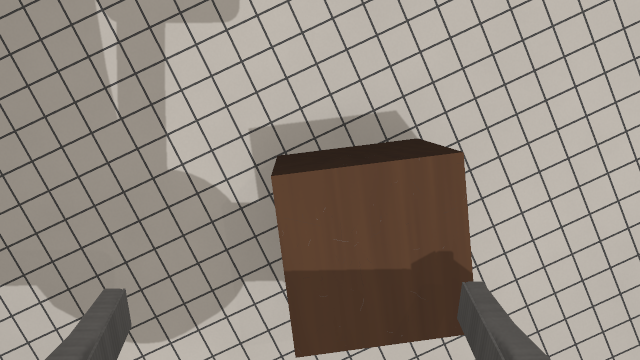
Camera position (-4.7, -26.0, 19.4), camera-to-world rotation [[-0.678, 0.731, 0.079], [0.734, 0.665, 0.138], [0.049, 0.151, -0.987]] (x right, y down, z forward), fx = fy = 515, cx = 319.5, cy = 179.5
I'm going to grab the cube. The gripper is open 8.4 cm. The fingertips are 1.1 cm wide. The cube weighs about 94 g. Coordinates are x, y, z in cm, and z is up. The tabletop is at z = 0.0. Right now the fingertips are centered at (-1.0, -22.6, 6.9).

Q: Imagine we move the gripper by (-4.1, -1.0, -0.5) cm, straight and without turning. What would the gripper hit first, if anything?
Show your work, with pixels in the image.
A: Path of the gripper's tip: (296, 303) to (376, 157)
Height above the table: 6.9 cm to 6.4 cm
Nothing is in the way.
Answer: Nothing

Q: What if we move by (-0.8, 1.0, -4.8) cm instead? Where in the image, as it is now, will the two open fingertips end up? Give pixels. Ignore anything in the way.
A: (210, 252) and (451, 248)

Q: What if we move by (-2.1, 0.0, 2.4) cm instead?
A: (159, 279) and (565, 271)
